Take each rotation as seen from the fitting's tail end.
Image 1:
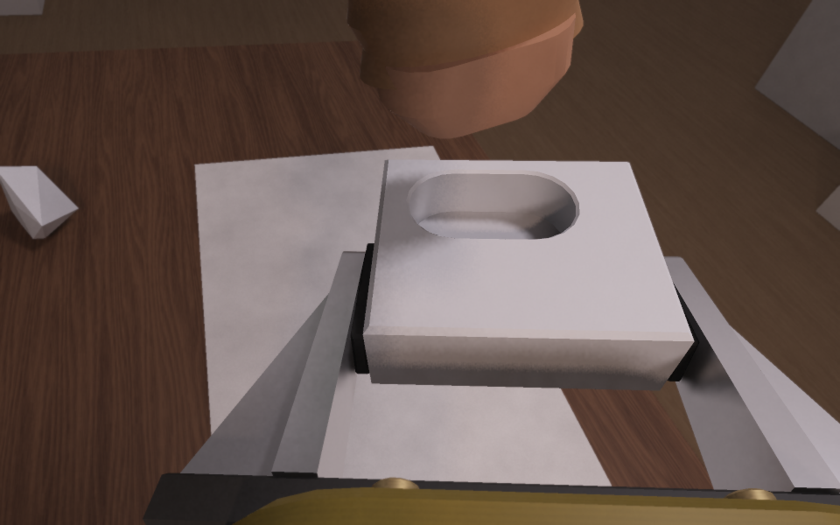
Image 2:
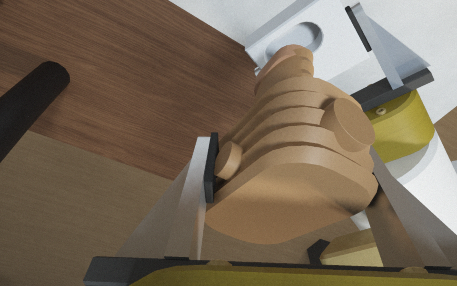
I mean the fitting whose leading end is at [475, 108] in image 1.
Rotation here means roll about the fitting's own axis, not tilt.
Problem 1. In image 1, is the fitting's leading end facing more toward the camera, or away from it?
Away

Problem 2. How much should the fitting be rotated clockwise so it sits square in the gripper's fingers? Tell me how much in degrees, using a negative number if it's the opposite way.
-31

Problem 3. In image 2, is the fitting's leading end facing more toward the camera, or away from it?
Away

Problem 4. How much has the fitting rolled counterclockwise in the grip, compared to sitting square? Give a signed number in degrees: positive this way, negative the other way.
-31
